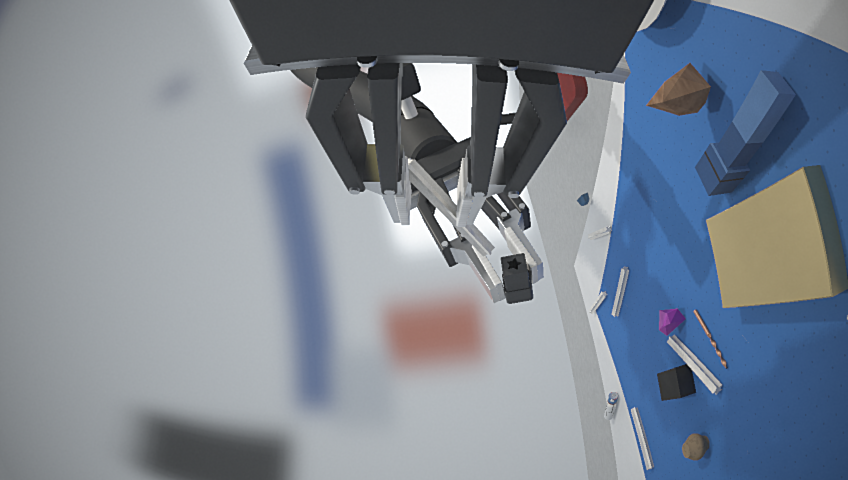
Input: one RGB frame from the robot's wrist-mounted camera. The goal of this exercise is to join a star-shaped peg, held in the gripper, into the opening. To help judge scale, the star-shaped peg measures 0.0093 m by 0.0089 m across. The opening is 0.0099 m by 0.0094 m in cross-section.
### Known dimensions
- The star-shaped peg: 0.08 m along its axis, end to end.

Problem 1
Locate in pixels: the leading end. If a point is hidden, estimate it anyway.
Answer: (488, 250)

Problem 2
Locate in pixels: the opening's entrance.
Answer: (513, 264)

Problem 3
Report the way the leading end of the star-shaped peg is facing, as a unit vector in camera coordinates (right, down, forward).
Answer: [0.61, 0.56, 0.56]

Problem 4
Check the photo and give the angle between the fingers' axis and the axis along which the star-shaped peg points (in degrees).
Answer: 45

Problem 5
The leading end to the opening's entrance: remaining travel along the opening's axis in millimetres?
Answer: 3.6 mm

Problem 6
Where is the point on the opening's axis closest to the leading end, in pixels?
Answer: (513, 260)

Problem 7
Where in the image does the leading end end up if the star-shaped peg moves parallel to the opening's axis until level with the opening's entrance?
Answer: (489, 254)

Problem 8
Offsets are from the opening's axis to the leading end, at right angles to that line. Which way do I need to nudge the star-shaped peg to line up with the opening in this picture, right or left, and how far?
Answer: Right, 13.6 mm

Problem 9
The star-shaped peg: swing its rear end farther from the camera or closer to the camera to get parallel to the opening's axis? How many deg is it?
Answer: 2° closer

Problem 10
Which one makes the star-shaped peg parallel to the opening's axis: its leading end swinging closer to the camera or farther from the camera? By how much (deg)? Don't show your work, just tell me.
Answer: 2° farther

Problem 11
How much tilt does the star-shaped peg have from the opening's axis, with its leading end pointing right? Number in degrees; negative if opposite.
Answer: 20

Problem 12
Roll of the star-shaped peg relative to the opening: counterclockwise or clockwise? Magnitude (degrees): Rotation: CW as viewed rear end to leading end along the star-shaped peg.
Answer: 0°

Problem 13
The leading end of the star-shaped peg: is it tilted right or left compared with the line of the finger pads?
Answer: Right

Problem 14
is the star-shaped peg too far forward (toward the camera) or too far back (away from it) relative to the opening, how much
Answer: too far back, 12.0 mm

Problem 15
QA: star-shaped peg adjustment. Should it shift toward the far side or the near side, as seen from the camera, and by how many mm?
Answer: Near side, 12.0 mm
